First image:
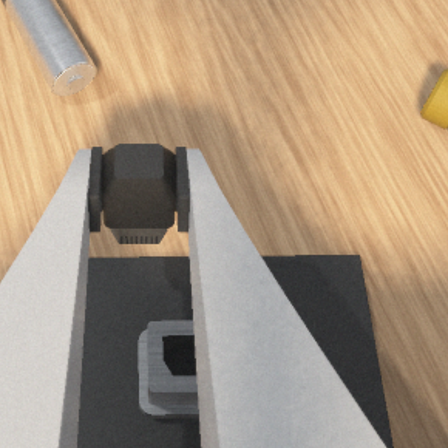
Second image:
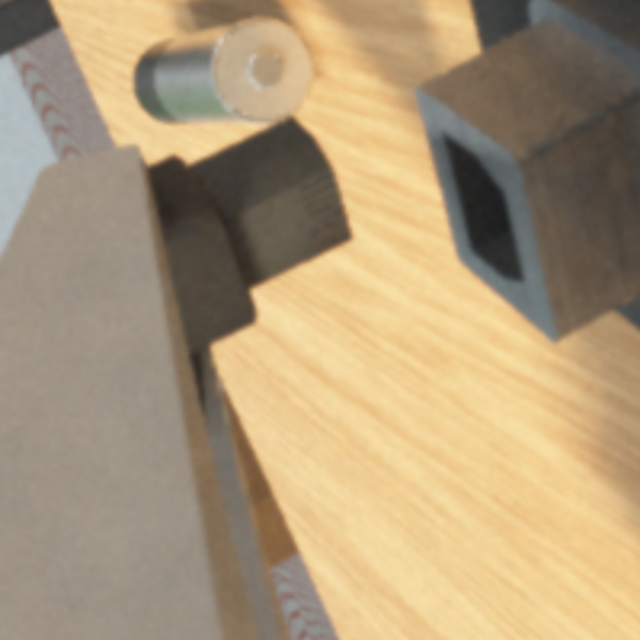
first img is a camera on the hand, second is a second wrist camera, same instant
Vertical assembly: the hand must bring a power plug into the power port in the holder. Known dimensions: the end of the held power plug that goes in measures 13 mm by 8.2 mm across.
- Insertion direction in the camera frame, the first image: [0.00, 0.54, 0.84]
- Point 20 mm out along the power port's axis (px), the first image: x=200, y=329
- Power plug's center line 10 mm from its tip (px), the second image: x=237, y=227
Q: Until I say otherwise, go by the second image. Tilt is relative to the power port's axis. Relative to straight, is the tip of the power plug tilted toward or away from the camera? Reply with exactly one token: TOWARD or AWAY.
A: TOWARD
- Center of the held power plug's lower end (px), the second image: x=327, y=184
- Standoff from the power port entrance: 2.0 mm
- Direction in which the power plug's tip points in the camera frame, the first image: [0.00, 0.60, 0.80]
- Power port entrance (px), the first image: x=194, y=355
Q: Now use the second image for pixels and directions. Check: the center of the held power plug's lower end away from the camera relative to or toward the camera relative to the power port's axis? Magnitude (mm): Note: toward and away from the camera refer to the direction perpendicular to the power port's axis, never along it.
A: Away, 28.8 mm
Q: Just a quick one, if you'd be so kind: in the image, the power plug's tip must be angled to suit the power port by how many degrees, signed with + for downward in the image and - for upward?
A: -3°
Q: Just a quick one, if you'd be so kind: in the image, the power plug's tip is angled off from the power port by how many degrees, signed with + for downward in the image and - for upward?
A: +3°
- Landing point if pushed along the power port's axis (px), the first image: x=139, y=231
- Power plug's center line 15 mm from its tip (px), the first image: x=139, y=196
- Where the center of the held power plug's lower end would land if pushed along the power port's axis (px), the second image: x=344, y=174
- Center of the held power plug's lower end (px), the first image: x=139, y=228
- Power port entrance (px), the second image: x=485, y=214
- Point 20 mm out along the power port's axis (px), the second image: x=274, y=331
